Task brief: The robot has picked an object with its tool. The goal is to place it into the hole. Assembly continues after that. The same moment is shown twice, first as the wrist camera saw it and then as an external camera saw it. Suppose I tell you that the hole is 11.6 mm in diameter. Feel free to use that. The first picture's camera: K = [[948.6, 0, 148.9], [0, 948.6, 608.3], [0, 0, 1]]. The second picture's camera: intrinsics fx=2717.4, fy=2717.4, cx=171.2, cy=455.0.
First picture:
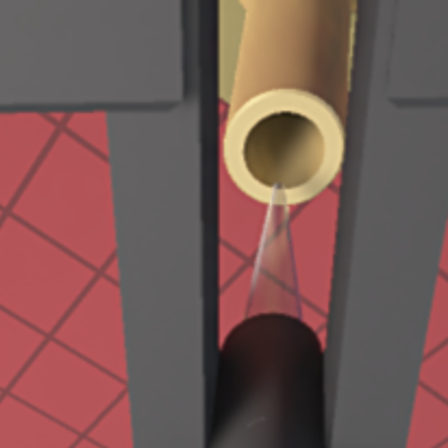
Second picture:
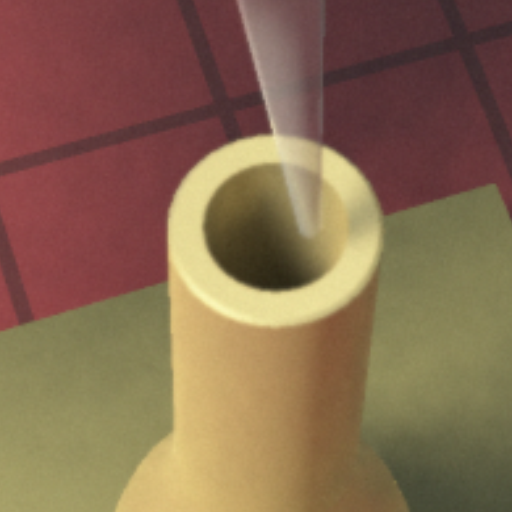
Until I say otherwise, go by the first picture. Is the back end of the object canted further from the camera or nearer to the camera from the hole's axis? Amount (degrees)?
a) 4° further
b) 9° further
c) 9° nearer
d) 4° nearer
c
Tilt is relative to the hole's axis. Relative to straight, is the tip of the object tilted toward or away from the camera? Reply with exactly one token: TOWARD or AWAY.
AWAY
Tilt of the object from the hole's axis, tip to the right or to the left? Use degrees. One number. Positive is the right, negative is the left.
-2
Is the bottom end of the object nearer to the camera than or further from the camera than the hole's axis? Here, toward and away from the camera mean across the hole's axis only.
further
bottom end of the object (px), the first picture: (279, 188)
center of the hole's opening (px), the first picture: (283, 151)
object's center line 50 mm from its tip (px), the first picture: (269, 392)
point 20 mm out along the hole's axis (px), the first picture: (274, 237)
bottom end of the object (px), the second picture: (310, 228)
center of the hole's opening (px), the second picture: (275, 226)
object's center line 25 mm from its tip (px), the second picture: (284, 24)
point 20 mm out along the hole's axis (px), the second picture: (281, 95)
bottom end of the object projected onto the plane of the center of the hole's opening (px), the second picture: (309, 250)
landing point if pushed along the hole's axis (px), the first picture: (280, 173)
